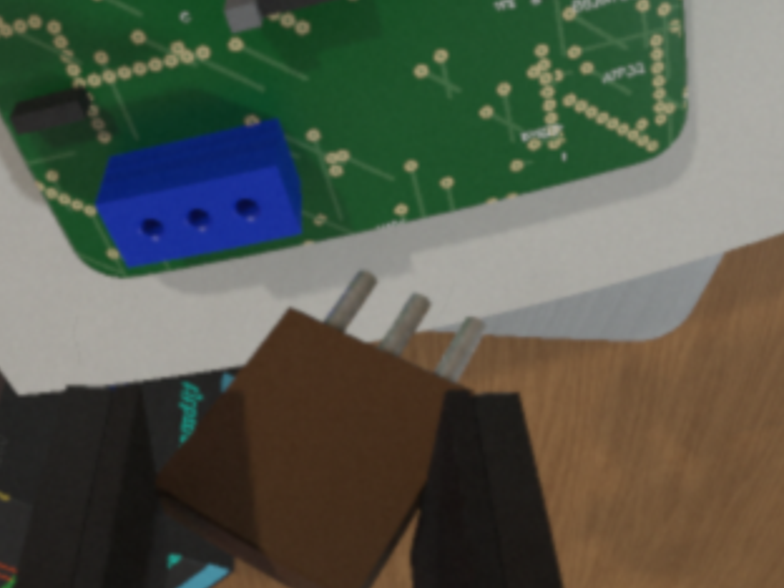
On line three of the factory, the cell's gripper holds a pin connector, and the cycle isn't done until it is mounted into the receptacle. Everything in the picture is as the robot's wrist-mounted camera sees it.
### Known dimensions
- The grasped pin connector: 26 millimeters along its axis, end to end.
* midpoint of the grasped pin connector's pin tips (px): (420, 301)
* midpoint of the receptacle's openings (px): (197, 220)
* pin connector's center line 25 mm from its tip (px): (257, 545)
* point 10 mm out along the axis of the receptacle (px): (187, 289)
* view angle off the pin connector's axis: 57.2°

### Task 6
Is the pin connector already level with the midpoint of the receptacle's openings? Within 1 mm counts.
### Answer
no
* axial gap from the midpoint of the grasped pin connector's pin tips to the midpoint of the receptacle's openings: 14.8 mm
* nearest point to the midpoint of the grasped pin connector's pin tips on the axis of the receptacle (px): (182, 327)
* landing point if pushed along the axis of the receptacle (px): (403, 193)

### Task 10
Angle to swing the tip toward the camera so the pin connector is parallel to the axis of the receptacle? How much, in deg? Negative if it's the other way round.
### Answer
-10.7

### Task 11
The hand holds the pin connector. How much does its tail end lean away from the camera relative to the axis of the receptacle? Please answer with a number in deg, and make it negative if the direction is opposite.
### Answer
10.7

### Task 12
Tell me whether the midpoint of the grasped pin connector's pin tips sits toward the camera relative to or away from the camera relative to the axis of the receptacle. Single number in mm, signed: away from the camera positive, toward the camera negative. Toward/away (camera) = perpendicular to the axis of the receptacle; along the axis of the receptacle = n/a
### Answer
-3.2

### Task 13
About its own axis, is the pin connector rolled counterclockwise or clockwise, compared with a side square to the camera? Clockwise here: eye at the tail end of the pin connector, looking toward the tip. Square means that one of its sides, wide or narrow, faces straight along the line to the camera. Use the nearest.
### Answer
counterclockwise

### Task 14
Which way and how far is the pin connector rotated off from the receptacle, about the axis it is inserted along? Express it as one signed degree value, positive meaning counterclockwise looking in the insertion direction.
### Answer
-16.5°

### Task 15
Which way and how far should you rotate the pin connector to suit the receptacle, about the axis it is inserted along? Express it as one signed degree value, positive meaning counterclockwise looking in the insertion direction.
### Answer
+16.5°

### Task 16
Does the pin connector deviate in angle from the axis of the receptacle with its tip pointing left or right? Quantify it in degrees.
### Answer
right, 31.8°

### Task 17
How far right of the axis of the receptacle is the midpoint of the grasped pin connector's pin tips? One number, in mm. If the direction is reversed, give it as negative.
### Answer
20.3
